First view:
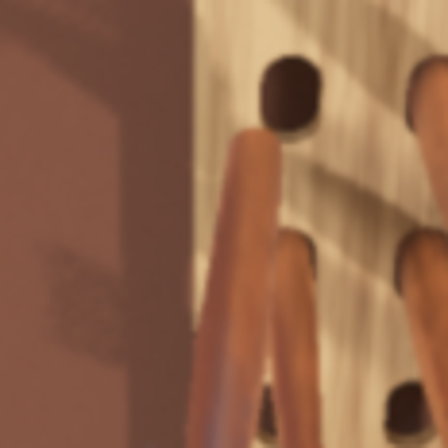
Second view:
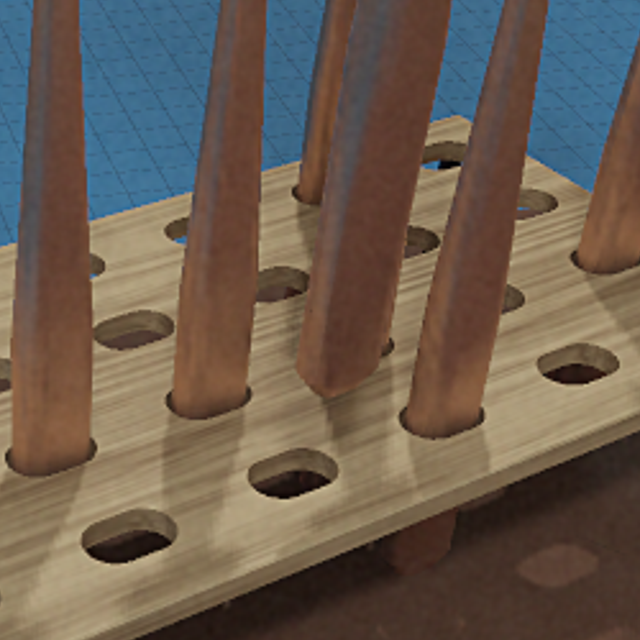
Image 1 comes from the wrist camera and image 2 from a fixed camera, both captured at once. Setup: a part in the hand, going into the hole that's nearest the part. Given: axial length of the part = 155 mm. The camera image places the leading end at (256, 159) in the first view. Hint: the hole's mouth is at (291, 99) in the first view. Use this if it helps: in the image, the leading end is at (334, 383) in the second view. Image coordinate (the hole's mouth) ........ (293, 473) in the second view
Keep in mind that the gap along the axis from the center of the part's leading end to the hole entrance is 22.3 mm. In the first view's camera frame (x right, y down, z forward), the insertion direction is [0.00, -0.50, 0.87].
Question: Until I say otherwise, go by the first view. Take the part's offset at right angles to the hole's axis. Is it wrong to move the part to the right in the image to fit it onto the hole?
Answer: No
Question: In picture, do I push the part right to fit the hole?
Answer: Yes
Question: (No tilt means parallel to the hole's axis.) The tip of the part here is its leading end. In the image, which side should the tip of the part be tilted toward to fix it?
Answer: Left
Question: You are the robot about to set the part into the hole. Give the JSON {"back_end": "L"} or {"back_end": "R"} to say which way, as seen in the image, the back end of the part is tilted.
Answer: {"back_end": "L"}
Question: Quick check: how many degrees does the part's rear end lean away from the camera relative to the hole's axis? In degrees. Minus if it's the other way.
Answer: -3
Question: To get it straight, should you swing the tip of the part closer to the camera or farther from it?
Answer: closer
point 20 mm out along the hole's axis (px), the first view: (297, 151)
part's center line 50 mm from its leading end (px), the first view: (235, 318)
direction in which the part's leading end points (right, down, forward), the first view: [0.08, -0.47, 0.88]
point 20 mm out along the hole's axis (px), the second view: (306, 375)
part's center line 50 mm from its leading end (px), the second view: (386, 99)
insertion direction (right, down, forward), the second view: [-0.01, 0.77, 0.64]
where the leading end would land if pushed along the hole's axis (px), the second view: (317, 493)
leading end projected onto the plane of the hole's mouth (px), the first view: (253, 101)
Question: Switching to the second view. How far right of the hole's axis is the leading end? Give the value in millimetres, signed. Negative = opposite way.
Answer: +5
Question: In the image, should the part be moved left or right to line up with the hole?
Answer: Left
